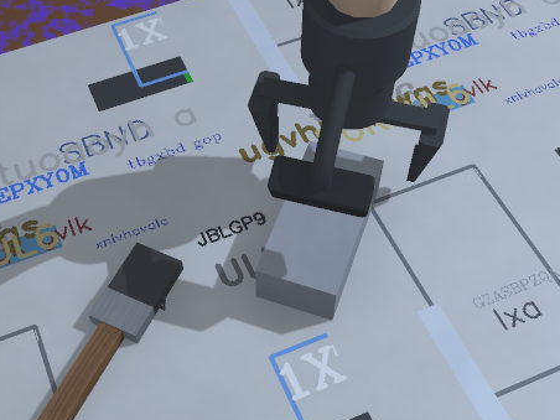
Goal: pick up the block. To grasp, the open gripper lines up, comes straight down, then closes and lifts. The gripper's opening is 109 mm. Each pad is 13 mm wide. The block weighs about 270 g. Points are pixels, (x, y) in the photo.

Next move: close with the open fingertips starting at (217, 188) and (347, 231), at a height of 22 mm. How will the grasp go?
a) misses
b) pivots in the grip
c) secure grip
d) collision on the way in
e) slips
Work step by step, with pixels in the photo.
Way in: a finger hits the block at (349, 227).
Answer: d
